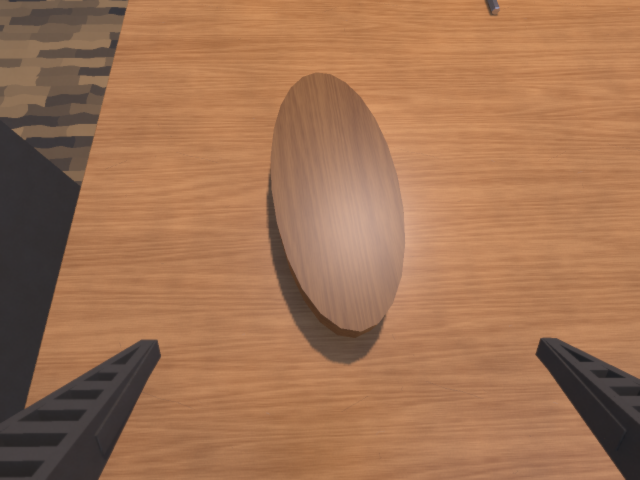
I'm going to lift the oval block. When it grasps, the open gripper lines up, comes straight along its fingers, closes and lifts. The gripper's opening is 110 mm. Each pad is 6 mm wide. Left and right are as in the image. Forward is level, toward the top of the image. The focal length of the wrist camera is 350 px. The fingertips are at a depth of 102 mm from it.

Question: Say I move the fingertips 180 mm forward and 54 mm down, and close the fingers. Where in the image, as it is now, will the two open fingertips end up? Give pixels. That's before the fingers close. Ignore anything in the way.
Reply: (243, 54) and (419, 55)

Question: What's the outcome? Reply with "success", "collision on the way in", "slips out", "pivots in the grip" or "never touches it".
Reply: never touches it

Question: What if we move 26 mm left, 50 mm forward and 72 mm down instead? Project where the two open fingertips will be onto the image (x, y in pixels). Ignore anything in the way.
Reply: (183, 261) and (389, 260)

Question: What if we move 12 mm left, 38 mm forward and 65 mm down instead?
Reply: (201, 279) and (420, 278)

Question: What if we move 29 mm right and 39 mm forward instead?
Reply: (268, 223) and (596, 223)

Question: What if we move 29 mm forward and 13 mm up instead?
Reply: (158, 238) and (539, 238)
